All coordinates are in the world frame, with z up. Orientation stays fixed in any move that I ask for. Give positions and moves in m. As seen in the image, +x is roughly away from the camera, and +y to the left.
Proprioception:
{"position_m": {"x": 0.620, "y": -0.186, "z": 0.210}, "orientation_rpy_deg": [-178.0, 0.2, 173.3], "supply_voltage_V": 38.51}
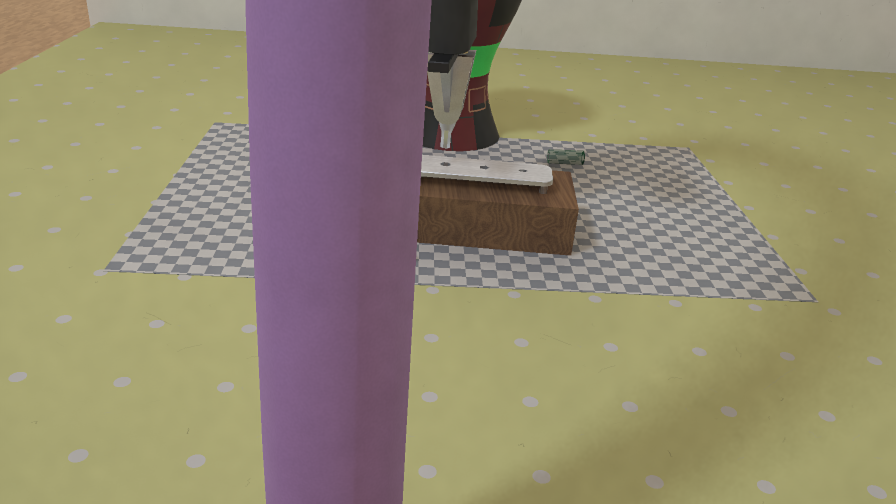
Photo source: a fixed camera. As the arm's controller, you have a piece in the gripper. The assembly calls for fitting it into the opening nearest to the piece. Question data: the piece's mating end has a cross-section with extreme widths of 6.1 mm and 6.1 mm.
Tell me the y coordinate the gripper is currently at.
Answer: -0.186
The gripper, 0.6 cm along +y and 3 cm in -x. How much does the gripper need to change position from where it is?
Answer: {"x": -0.030, "y": 0.006, "z": 0.000}
